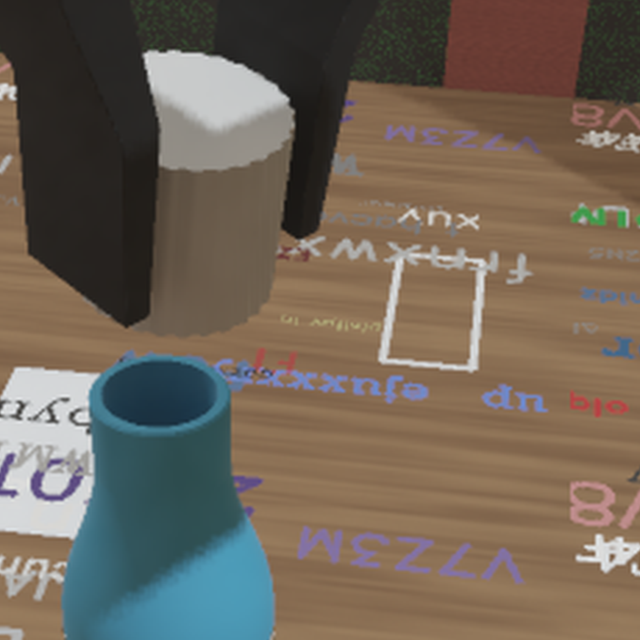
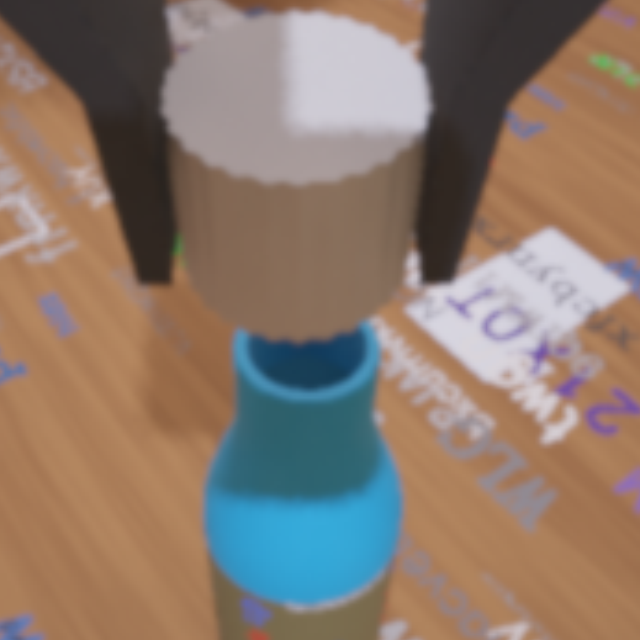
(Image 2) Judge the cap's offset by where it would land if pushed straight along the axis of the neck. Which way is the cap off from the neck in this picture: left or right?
left

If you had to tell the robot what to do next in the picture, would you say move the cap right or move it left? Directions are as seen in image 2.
I'd say move it right.

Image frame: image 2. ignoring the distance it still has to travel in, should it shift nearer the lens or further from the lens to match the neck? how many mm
further from the lens, 6.2 mm

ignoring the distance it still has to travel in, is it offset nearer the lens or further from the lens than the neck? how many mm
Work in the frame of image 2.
nearer the lens, 6.2 mm

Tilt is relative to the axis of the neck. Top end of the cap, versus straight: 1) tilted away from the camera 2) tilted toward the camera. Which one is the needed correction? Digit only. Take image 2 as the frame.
1

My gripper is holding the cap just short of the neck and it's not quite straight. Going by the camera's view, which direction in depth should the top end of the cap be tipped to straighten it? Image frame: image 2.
Away from the camera
